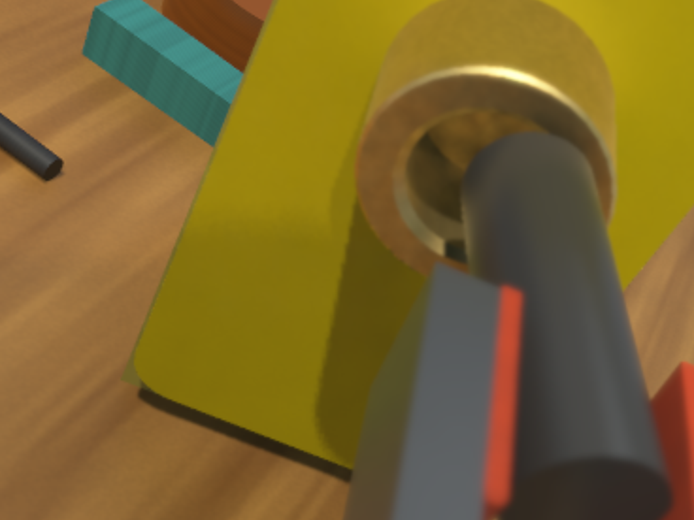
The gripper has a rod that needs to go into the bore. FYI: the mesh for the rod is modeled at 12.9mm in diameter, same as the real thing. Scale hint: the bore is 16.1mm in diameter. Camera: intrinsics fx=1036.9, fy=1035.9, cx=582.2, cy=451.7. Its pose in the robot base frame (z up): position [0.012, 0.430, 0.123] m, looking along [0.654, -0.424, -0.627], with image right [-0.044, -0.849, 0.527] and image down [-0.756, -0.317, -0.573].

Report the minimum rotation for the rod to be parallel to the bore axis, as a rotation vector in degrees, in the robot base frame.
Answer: [0, -2, -9]

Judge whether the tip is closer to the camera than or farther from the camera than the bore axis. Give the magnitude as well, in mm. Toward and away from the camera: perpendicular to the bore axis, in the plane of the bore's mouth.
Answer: closer, 1.6 mm

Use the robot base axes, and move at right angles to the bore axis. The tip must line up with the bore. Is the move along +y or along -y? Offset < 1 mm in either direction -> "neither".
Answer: +y

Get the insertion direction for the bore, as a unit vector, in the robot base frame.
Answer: [1.00, -0.07, 0.00]

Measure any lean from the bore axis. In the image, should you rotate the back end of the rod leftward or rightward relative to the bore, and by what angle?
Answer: Leftward, 9°

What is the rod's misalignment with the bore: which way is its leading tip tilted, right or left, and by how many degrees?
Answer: Left, 9 degrees

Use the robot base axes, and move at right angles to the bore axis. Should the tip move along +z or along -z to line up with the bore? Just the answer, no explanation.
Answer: -z

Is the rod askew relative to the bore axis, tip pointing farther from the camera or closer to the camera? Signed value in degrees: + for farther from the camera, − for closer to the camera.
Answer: -1

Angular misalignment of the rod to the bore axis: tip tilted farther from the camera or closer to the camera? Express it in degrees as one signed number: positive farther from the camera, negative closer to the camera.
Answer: -1
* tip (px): x=527, y=191
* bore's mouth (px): x=485, y=192
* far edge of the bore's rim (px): x=479, y=258
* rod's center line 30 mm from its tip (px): x=569, y=420
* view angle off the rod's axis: 36 degrees
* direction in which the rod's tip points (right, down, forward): [-0.14, -0.76, 0.64]
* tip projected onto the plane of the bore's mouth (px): x=528, y=184
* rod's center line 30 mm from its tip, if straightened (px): x=509, y=410
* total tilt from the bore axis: 9 degrees
